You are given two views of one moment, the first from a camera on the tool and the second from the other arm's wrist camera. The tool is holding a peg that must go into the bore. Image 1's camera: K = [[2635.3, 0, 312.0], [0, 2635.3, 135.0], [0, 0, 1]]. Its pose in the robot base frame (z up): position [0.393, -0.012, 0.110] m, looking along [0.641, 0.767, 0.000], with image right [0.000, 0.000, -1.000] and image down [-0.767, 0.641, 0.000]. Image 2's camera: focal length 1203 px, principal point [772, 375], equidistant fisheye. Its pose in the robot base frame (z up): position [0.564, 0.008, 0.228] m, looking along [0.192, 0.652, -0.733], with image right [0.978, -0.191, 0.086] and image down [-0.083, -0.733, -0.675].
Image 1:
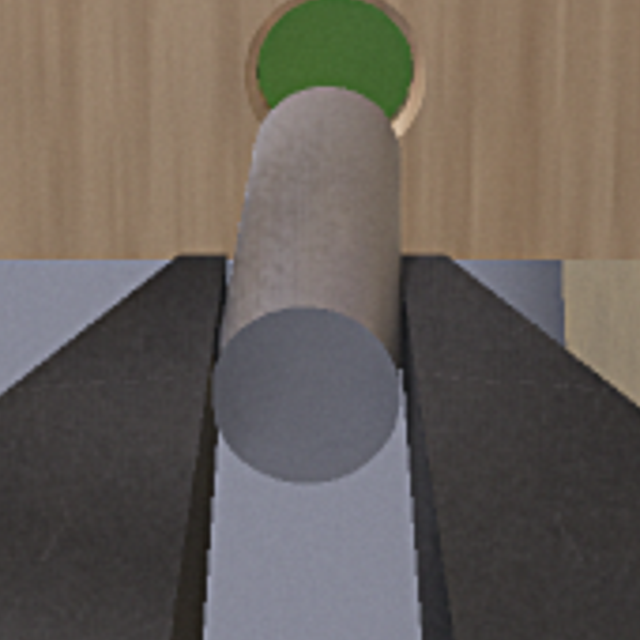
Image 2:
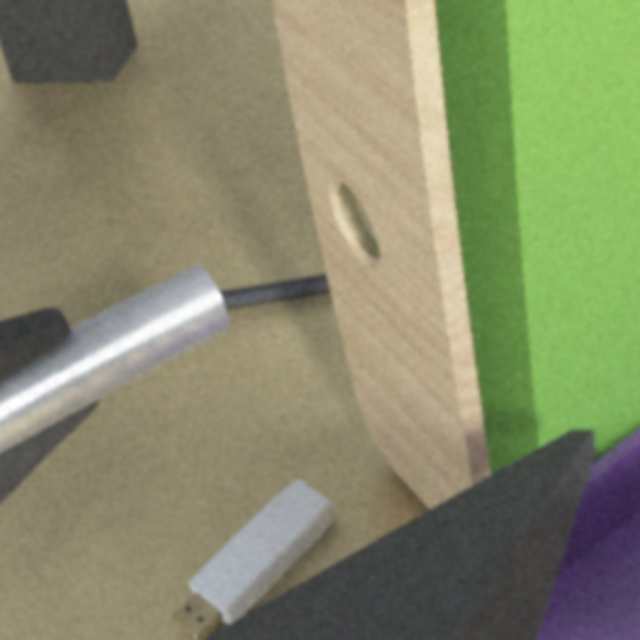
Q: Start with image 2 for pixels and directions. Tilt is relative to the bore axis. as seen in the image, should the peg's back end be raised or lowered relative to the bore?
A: it should be lowered.
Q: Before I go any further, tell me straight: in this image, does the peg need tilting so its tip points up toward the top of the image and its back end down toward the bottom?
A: Yes
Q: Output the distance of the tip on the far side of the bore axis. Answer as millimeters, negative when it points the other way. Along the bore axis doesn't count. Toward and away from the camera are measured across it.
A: -0.7
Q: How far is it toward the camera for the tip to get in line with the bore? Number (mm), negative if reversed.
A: -0.7
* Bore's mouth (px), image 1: [335, 75]
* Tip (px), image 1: [327, 157]
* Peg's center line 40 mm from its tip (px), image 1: [308, 357]
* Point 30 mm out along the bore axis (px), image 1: [338, 178]
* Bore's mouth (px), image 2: [354, 224]
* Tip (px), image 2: [212, 297]
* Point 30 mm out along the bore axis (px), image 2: [186, 315]
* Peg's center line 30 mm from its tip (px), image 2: [35, 390]
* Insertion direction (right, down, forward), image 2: [0.70, -0.48, 0.53]
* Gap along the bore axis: 25.4 mm
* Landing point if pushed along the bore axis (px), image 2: [354, 220]
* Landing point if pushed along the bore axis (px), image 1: [325, 73]
